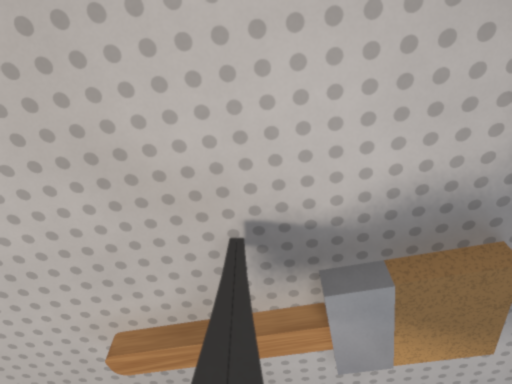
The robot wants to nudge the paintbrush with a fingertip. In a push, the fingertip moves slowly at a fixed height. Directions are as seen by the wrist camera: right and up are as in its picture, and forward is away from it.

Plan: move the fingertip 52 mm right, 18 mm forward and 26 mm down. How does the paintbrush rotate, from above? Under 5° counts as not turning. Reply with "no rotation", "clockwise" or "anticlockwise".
clockwise
